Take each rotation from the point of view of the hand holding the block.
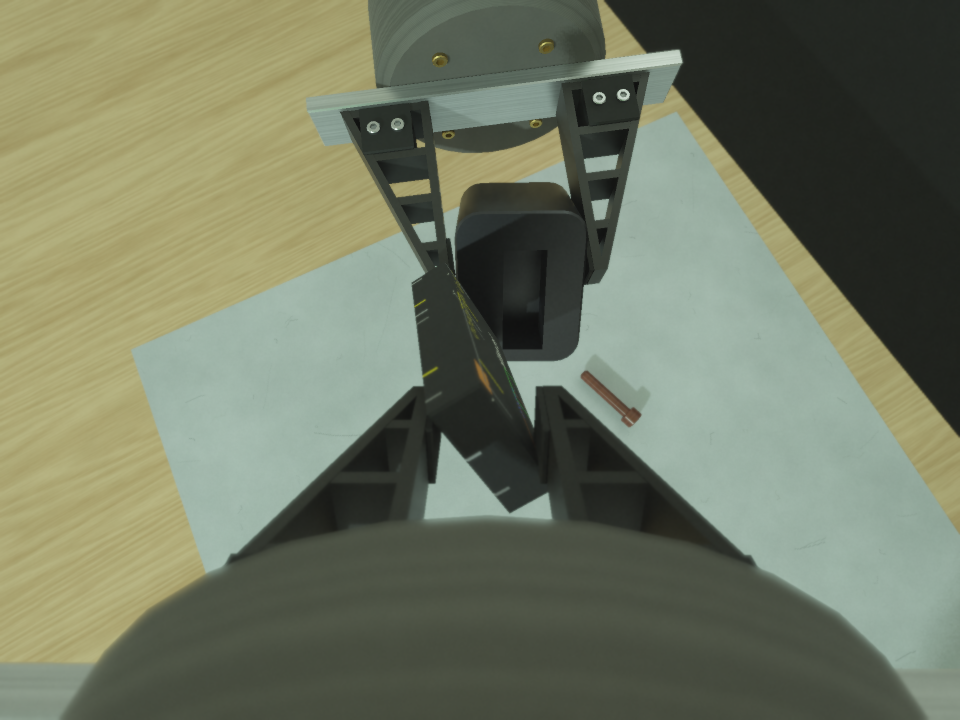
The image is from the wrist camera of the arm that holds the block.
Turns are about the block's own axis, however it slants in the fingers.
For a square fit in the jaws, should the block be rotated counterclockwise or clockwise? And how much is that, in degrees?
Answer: 30° clockwise
